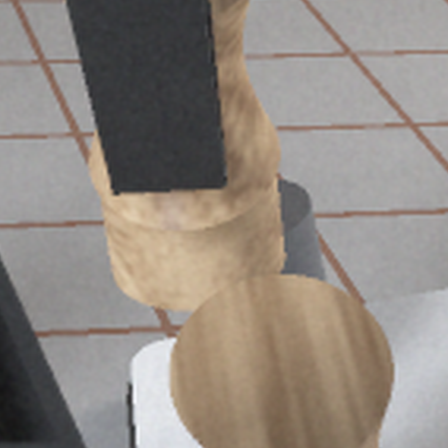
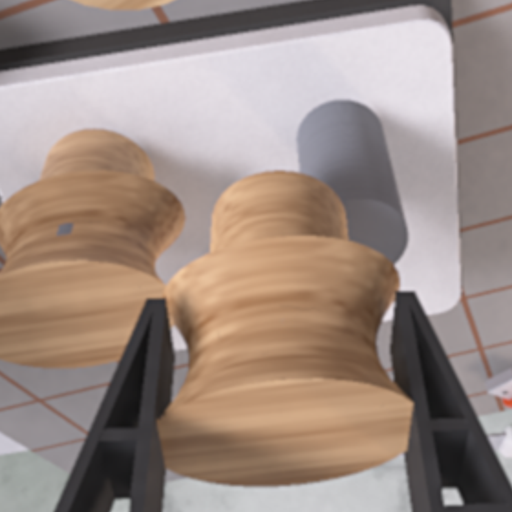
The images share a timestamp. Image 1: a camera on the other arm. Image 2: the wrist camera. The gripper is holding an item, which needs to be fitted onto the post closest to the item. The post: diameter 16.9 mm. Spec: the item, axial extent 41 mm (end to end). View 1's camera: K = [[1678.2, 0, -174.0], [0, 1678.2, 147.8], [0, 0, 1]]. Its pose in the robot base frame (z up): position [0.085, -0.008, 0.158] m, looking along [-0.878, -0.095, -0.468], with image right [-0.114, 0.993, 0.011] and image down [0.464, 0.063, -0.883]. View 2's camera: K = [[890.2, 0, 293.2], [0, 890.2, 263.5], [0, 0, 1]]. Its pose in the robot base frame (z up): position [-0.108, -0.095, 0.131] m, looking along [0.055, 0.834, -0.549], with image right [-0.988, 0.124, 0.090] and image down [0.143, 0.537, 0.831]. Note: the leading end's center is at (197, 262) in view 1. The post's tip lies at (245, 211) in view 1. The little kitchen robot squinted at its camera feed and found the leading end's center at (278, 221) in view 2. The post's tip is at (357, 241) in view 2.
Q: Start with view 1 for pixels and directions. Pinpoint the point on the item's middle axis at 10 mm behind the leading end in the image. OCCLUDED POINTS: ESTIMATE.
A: (188, 195)
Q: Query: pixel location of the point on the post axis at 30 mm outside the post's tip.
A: (200, 6)
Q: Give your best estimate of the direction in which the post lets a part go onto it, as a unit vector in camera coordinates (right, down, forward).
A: [0.29, 0.86, 0.42]
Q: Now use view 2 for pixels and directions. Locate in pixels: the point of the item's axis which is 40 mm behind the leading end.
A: (284, 429)
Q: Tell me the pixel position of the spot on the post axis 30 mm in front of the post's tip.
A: (380, 373)
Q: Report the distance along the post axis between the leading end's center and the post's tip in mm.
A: 1.0 mm
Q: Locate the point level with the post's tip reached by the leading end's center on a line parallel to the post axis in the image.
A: (278, 218)
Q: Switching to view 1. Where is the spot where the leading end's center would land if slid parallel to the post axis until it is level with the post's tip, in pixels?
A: (199, 269)
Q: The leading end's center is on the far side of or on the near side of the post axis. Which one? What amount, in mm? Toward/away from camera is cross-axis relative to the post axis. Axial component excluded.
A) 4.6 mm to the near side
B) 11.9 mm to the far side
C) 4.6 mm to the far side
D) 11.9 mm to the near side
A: D
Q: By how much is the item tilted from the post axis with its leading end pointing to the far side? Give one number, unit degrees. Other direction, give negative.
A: +2
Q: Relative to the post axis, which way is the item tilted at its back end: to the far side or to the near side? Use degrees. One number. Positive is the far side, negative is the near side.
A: -2
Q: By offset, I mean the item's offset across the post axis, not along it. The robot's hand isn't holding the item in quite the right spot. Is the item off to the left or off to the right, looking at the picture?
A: It's off to the left.
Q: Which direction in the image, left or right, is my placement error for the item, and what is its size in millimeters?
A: Left, 7.2 mm
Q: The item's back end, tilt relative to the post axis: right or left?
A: Right
